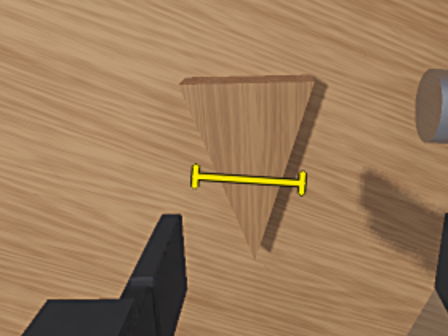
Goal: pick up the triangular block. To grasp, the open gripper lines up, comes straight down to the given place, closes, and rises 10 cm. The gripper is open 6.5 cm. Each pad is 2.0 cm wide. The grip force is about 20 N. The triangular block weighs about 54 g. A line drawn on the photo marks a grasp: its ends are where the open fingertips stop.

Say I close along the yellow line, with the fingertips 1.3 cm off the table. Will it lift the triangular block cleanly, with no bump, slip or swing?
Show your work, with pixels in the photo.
Open fingertips: (195, 176) and (302, 183)
Way in: clear.
The fingers overlap it by 0.8 cm from their tips.
Width at the pads: 4.1 cm
Once gripped, the pads press on it about 20° from head-on.
Weight: about 54 g
Center of mass: (250, 142), 2.3 cm horizontally from the middle of where it's gripped
The pads can hold that.
Answer: Yes
